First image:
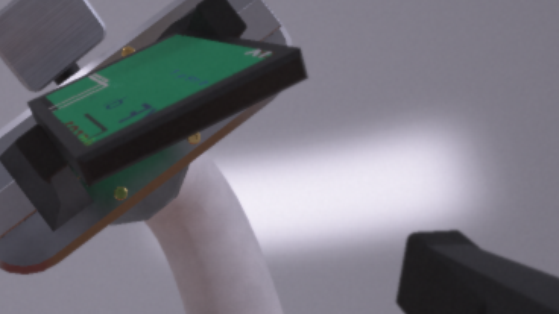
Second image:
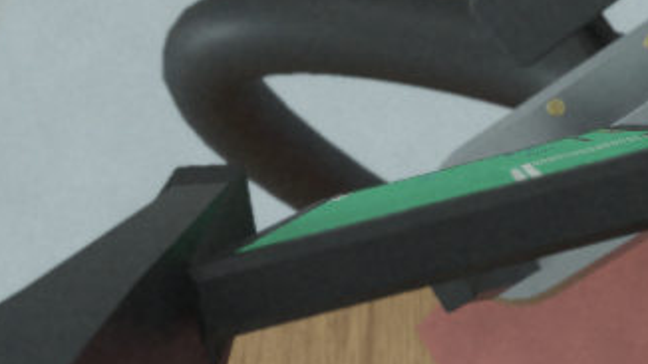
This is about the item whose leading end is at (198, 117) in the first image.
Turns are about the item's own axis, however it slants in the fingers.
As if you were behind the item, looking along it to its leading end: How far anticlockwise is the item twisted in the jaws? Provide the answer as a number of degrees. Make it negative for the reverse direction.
11
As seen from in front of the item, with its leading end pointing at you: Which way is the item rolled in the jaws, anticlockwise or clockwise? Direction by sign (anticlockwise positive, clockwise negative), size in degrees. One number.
-11
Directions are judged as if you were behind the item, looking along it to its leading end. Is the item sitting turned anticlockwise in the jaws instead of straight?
yes
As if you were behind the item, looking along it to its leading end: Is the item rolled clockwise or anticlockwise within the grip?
anticlockwise
